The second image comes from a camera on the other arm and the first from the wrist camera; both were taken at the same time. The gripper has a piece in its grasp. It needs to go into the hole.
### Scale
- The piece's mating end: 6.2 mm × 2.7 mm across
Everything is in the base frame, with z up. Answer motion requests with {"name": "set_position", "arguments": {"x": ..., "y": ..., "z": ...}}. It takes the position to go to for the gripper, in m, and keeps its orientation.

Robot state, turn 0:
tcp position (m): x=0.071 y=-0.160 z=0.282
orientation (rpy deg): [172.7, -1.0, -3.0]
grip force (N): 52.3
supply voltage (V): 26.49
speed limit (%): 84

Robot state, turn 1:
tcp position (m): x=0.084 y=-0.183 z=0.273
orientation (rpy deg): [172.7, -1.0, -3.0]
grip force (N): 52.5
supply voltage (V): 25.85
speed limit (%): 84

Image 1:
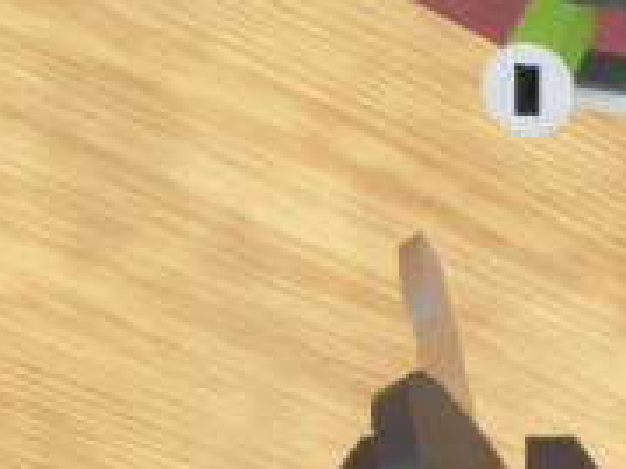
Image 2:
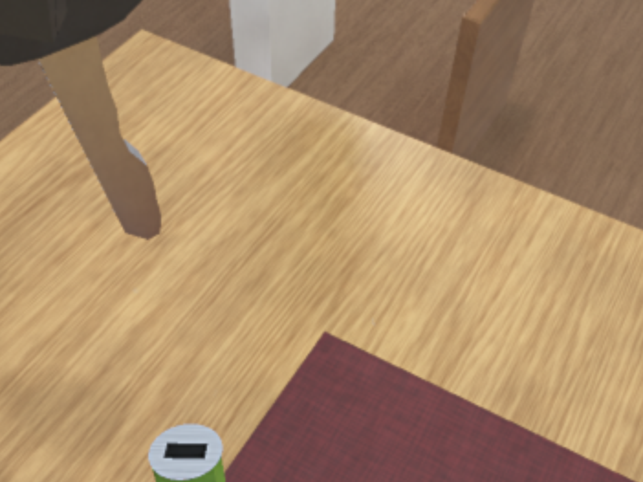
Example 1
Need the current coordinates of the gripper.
x=0.084 y=-0.183 z=0.273
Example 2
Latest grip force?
52.5 N
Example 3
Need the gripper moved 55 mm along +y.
{"name": "set_position", "arguments": {"x": 0.084, "y": -0.128, "z": 0.273}}
